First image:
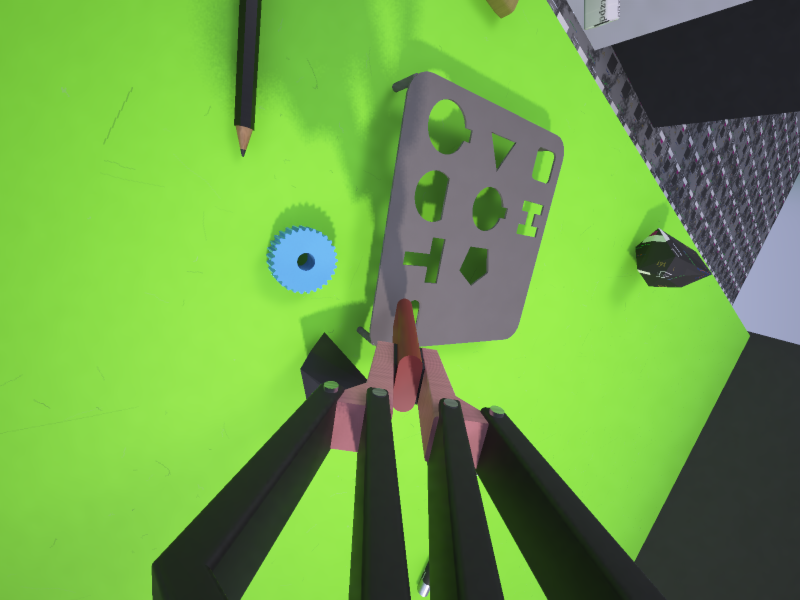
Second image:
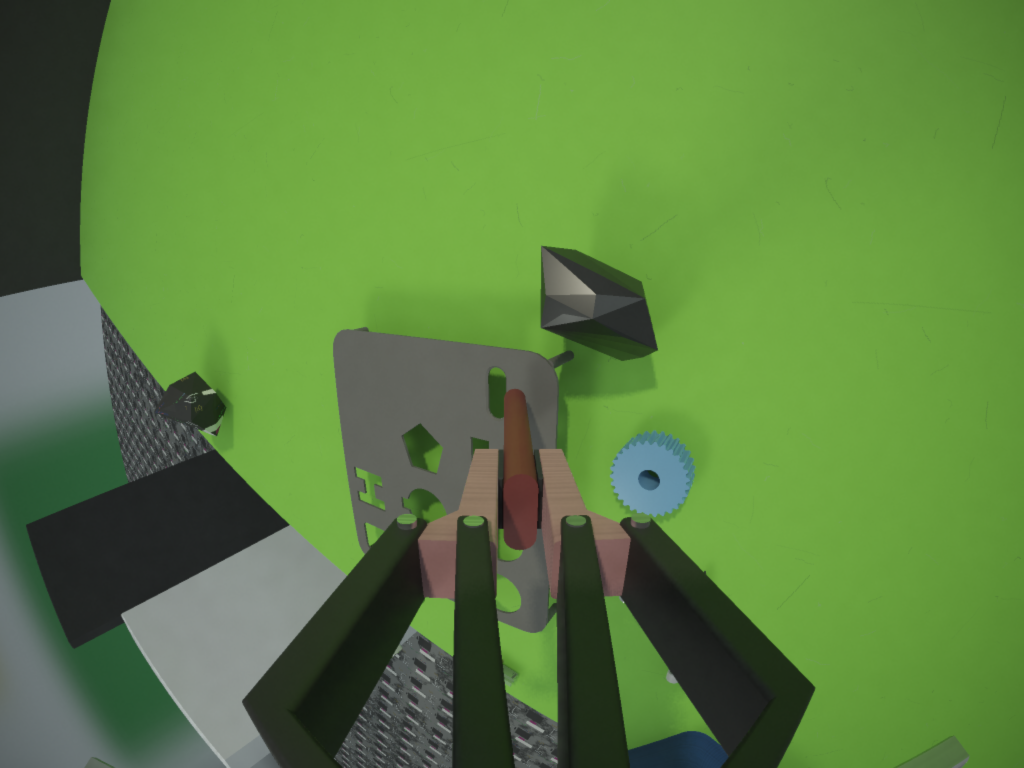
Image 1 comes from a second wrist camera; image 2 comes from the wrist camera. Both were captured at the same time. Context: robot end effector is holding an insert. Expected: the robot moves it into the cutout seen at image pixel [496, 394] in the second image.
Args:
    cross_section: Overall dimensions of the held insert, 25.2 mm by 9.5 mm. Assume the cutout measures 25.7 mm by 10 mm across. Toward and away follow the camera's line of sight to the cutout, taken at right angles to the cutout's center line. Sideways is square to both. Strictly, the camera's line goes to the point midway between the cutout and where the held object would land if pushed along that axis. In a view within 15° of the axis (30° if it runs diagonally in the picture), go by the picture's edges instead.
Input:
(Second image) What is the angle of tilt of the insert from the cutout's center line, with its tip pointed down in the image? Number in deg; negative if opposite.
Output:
-16
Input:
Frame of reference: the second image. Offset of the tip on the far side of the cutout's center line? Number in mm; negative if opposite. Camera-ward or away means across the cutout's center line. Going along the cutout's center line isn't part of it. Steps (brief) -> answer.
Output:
The second image: tip at (514, 415), cutout at (496, 394)
The first image: tip at (402, 317), cutout at (412, 317)
Let g be the gap along the axis, d the offset away from the second image's camera, and s the offset downward in the second image
s ≈ 12.9 mm
In the second image it looks -3.1 mm out along the axis: 0.59 g + 0.8 d - 0.04 s = -3.1
In the first image it looks 3.0 mm across the axis (down is positive): -0.86 d - 0.51 s = 3.0
Solving: g = 10.7 mm, d = -11.1 mm
Final answer: -11.1
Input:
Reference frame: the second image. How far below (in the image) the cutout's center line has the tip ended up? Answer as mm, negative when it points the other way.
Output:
12.9
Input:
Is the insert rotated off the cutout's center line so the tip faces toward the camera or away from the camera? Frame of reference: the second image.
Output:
Away
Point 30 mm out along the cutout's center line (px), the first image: (439, 333)
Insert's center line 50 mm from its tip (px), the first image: (404, 348)
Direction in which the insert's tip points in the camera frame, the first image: [-0.01, -0.26, 0.96]
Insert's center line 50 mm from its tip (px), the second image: (517, 462)
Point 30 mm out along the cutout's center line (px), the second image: (458, 412)
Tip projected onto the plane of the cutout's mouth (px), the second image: (526, 408)
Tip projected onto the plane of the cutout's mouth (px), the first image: (393, 312)
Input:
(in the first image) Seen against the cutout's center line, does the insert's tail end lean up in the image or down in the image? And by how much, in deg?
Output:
Down, 14°
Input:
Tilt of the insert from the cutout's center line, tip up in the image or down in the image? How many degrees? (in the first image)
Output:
Up, 14°
